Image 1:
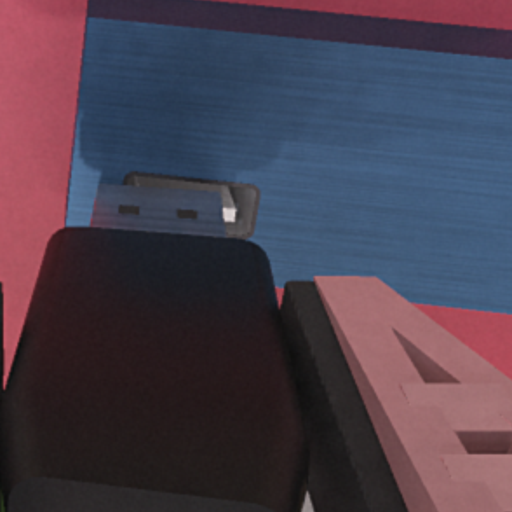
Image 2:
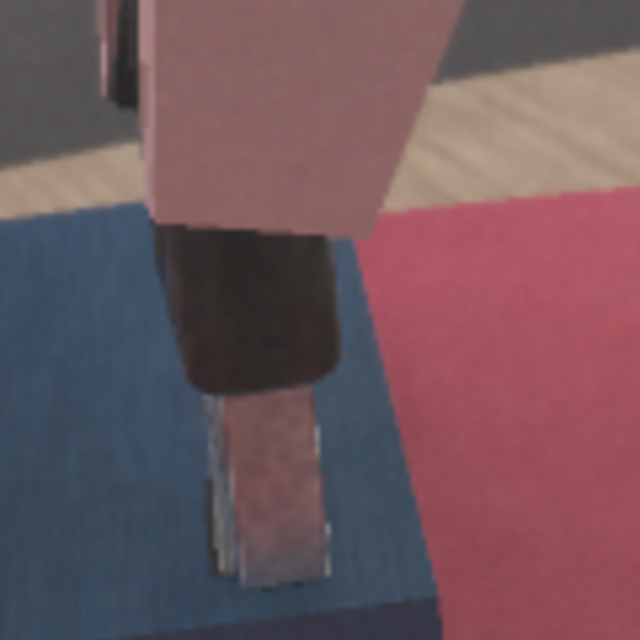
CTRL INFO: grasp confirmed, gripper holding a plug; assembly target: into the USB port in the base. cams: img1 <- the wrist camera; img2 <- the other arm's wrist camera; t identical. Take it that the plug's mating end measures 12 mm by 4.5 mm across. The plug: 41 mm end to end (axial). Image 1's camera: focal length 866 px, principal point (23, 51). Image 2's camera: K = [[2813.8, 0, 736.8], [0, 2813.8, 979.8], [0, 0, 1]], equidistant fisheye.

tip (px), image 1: (157, 207)
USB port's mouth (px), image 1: (188, 205)
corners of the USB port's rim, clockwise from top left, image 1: (128, 174), (256, 188), (248, 235), (122, 221)
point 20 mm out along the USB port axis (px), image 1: (216, 320)
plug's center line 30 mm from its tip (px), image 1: (149, 405)
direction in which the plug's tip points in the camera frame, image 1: [0.17, -0.26, 0.95]
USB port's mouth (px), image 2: (264, 519)
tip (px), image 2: (270, 530)
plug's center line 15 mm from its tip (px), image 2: (240, 260)
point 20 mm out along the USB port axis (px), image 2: (223, 149)
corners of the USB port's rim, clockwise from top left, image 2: (212, 479), (306, 467), (321, 562), (219, 576)
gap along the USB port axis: 1 mm
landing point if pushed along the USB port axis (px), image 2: (272, 542)
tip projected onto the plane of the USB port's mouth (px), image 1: (157, 204)
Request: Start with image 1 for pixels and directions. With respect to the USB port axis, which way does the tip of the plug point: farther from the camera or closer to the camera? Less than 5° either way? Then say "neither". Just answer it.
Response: neither
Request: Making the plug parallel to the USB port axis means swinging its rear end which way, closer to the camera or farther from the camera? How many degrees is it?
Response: farther, 2°
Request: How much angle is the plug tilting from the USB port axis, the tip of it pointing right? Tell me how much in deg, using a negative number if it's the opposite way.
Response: +5
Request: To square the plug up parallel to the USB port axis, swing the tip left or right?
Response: left
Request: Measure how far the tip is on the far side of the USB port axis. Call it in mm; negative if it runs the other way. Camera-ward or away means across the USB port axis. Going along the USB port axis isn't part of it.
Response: -1
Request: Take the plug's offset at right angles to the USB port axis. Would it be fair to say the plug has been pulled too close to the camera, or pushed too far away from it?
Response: pulled
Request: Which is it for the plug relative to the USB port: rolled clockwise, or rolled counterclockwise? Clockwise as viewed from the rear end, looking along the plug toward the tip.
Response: counterclockwise
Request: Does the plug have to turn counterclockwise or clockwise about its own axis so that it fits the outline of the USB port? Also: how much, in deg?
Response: clockwise, 5°
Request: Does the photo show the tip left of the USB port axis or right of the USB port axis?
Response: left
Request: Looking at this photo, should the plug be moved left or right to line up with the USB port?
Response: It should be moved right.
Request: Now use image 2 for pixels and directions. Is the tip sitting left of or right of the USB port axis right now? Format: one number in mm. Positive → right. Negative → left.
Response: 0
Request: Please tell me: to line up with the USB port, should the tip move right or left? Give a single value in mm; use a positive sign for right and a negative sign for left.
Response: 0
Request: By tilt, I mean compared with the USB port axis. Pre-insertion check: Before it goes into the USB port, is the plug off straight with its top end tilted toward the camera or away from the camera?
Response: Its top end is tilted 5° toward the camera.
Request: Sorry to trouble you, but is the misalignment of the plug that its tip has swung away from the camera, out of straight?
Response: Yes
